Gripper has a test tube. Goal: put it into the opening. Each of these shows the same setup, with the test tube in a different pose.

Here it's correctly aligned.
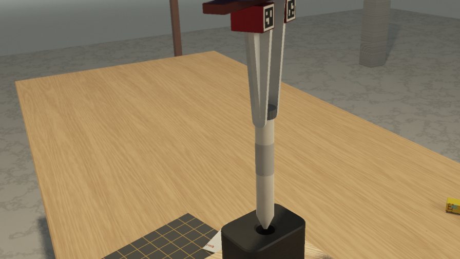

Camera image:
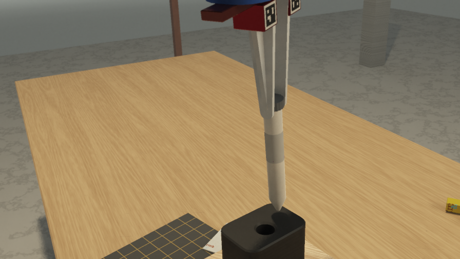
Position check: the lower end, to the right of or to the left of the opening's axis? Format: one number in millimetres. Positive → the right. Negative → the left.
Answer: 10.8

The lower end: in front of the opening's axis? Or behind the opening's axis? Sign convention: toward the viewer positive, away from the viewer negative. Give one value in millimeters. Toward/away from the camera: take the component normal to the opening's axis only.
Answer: -19.5
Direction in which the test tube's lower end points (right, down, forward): [0.09, 0.87, 0.49]
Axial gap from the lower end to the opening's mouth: 5.4 mm
